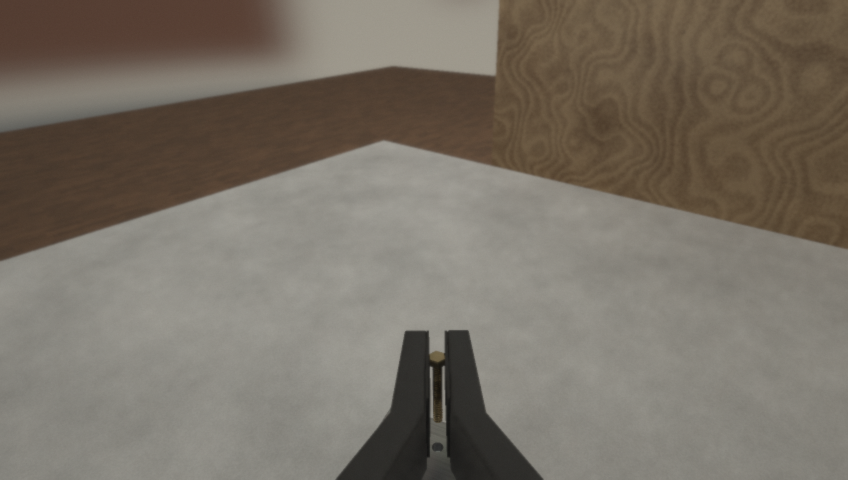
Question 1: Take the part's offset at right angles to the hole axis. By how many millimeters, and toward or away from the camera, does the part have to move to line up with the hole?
3 mm toward the camera.
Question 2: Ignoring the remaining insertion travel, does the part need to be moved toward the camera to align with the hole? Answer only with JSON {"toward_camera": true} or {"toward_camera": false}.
{"toward_camera": true}
